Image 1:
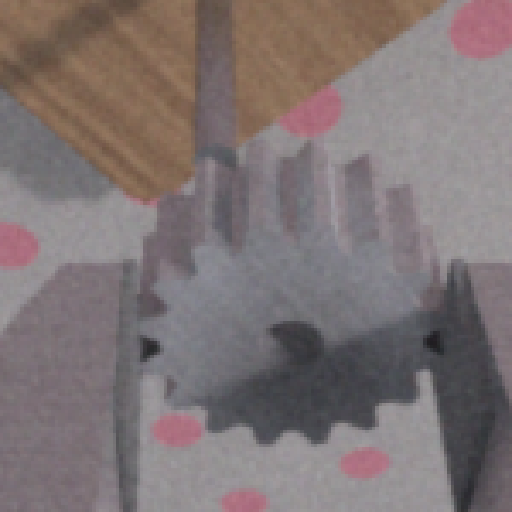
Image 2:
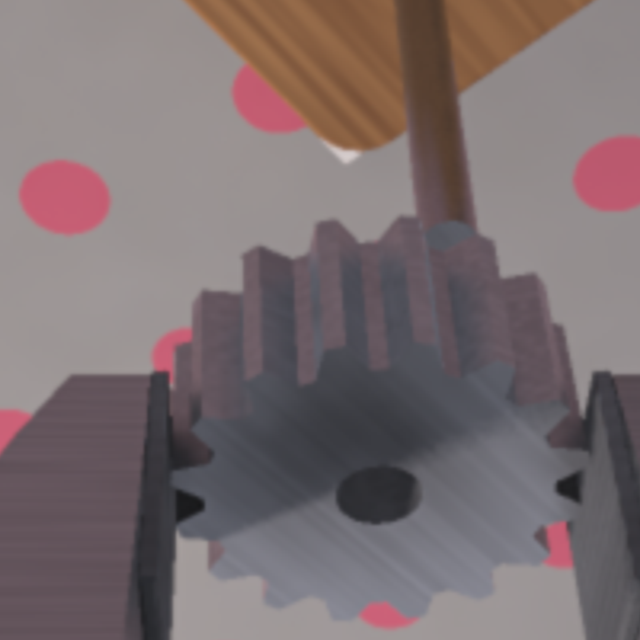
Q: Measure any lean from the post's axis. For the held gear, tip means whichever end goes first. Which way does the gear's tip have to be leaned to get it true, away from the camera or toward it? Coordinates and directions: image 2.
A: Away
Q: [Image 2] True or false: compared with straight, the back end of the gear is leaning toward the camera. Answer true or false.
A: false
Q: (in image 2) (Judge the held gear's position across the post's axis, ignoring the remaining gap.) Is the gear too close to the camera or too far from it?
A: Too close
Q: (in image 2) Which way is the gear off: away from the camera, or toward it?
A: toward
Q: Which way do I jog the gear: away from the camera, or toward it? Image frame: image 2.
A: away
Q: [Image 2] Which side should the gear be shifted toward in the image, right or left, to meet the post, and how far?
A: Right, 8.5 mm
